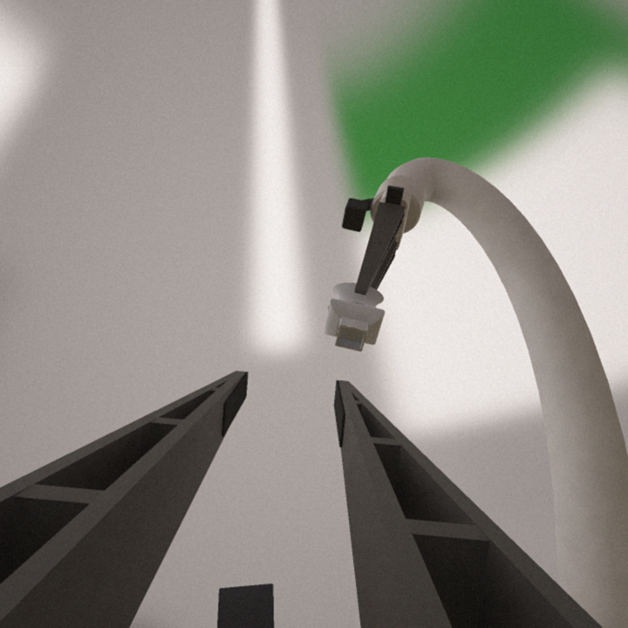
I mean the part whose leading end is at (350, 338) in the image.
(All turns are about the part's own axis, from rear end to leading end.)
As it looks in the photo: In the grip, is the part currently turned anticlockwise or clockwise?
clockwise

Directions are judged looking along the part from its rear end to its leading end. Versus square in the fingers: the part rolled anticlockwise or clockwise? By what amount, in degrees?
anticlockwise, 5°
